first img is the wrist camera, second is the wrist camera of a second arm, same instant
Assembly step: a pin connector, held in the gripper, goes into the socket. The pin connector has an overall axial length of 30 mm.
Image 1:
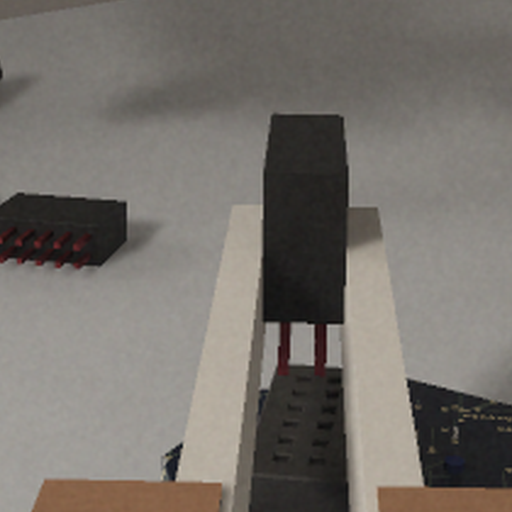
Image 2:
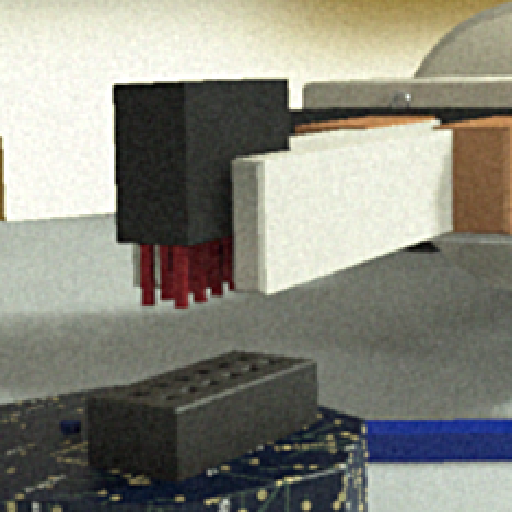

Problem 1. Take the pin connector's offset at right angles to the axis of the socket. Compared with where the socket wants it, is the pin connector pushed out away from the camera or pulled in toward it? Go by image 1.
Pushed out
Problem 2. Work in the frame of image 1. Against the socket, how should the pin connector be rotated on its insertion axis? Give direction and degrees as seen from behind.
Clockwise 7°
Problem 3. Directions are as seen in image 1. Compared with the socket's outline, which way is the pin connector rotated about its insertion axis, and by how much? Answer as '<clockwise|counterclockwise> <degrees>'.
counterclockwise 7
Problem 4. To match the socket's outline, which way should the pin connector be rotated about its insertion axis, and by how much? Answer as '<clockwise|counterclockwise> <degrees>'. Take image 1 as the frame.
clockwise 7
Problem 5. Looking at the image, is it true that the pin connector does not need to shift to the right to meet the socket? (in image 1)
No
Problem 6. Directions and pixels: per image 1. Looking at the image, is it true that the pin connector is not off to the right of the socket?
Yes
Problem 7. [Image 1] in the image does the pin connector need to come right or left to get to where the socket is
right
